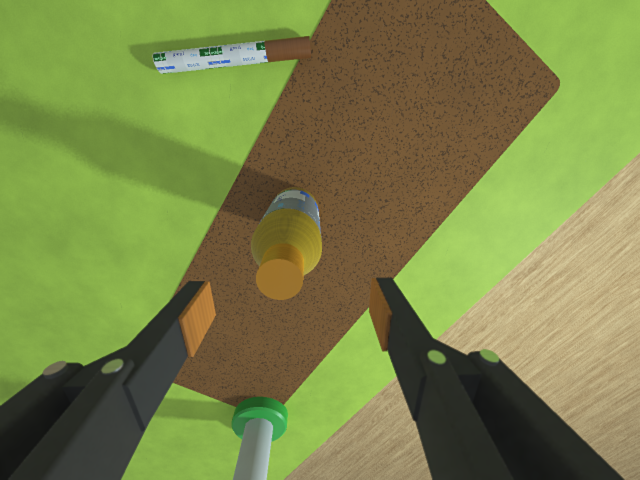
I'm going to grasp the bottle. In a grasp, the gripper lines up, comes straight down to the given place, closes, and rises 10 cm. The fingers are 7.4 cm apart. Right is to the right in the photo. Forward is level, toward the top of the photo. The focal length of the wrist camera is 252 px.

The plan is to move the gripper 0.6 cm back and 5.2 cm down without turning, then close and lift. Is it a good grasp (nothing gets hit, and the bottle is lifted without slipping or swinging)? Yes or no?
Yes

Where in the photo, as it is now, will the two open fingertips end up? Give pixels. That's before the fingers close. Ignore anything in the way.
(241, 260) and (351, 258)

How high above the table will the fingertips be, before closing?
13.5 cm
